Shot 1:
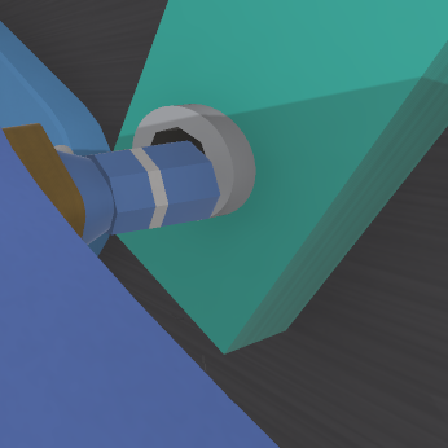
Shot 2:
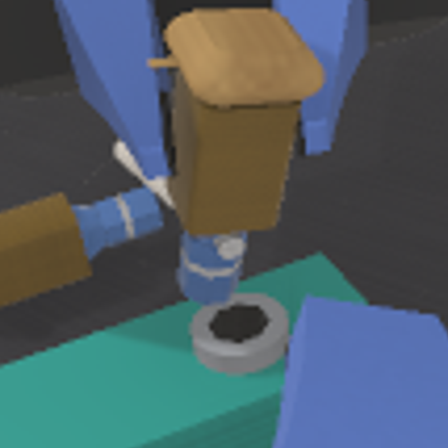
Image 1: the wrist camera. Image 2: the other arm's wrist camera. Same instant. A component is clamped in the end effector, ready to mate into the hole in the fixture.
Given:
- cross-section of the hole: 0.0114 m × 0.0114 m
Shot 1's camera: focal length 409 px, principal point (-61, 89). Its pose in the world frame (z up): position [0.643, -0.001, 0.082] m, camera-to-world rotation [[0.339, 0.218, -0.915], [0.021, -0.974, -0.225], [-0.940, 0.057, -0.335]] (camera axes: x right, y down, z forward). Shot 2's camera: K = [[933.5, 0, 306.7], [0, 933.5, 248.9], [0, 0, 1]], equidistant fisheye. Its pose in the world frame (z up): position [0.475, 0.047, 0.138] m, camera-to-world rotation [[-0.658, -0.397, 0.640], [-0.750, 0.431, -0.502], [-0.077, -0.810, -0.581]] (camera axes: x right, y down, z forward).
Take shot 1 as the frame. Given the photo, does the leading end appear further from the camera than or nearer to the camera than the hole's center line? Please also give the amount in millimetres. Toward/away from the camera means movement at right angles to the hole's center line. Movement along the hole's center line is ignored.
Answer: 7.0 mm nearer
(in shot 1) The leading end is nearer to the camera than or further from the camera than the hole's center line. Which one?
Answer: Nearer
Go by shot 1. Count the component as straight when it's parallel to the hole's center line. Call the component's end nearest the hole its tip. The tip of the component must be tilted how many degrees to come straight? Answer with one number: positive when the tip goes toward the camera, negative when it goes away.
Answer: -16°
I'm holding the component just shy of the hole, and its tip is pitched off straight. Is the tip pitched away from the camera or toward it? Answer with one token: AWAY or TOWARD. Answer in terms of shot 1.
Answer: TOWARD
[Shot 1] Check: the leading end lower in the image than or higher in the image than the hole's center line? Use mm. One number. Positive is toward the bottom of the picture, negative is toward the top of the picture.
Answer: 2.8
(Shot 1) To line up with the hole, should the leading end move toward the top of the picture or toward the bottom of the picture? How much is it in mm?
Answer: 2.8 mm up
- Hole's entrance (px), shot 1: (176, 162)
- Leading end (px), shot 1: (191, 178)
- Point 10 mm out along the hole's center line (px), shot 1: (130, 169)
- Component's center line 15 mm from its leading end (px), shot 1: (94, 193)
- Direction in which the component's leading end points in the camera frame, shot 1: [0.99, -0.13, 0.08]
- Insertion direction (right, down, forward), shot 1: [0.94, -0.06, 0.34]
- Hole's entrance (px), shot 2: (238, 322)
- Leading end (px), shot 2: (207, 285)
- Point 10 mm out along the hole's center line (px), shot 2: (232, 282)
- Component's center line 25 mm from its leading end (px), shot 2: (222, 185)
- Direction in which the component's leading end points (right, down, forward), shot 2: [-0.18, 0.75, 0.64]
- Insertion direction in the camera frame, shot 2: [0.08, 0.81, 0.58]
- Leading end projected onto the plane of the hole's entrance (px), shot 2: (211, 309)
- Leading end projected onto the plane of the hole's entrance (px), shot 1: (219, 173)
